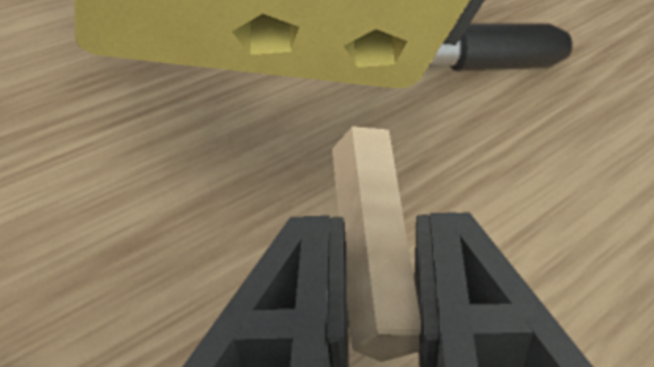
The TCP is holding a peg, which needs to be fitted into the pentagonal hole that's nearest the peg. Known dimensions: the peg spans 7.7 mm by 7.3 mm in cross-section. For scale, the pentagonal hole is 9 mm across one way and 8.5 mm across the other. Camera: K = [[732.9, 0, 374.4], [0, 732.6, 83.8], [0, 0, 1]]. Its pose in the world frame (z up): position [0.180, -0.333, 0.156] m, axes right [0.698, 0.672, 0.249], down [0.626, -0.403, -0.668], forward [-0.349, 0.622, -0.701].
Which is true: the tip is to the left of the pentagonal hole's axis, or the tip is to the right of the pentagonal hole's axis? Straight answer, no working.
left
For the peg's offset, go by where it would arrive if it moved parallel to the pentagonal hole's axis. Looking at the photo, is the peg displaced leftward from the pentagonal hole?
Yes
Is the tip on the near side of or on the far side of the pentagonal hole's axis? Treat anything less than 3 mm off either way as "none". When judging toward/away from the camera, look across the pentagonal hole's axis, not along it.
none
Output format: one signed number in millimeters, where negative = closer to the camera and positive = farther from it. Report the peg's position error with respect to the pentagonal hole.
-1.3
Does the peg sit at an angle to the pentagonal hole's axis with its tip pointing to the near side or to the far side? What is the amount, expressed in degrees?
far side, 8.5°
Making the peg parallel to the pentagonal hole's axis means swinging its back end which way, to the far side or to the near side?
far side
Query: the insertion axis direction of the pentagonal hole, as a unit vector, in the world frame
[-0.77, 0.62, 0.12]
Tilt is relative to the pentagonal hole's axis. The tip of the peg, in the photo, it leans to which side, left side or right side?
left
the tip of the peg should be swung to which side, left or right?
right
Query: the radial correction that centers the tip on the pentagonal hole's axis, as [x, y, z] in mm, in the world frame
[2.0, 2.5, -0.3]
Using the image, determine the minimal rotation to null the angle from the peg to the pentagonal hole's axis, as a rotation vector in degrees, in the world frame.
[6, 7, 1]
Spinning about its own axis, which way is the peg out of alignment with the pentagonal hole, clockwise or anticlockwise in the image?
It's out anticlockwise.
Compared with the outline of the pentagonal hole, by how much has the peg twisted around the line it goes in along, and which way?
Anticlockwise, 19.6°.
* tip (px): (363, 142)
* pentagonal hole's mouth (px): (375, 49)
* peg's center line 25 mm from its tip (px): (388, 329)
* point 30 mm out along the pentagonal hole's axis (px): (399, 251)
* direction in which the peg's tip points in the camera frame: [-0.11, -0.72, 0.68]
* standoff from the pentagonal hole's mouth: 15.6 mm
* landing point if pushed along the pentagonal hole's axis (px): (354, 46)
